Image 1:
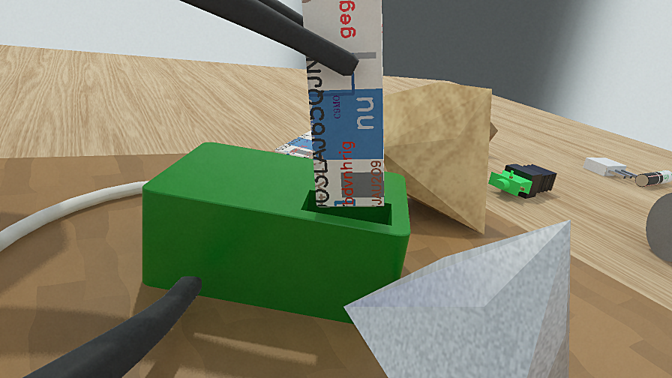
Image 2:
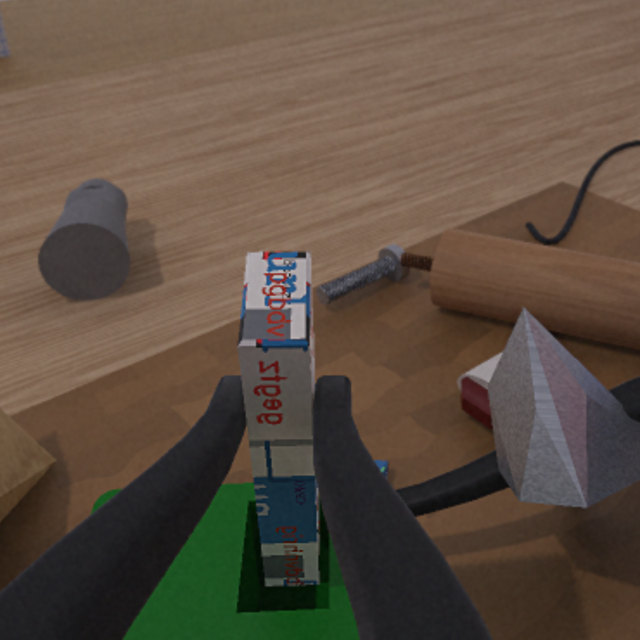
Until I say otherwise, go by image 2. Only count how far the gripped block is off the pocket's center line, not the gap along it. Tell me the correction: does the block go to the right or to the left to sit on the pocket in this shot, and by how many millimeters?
To the left, 2 millimeters
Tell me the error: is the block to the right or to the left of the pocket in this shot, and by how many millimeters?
To the right, 2 millimeters
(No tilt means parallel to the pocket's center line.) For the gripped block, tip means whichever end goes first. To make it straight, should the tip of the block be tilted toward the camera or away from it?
The tip should be tilted 11° toward the camera.
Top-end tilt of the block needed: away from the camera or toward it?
The top end needs tilting 11° away from the camera.
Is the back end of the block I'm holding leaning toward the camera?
Yes.
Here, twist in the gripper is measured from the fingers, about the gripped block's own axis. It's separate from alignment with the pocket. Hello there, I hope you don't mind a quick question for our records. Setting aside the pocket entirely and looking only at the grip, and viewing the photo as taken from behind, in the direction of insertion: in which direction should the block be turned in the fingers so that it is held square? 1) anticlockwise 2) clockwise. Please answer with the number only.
2
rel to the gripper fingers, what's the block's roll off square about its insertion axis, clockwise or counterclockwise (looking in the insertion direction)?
counterclockwise
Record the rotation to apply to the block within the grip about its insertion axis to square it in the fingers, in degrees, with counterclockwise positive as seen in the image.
-2°
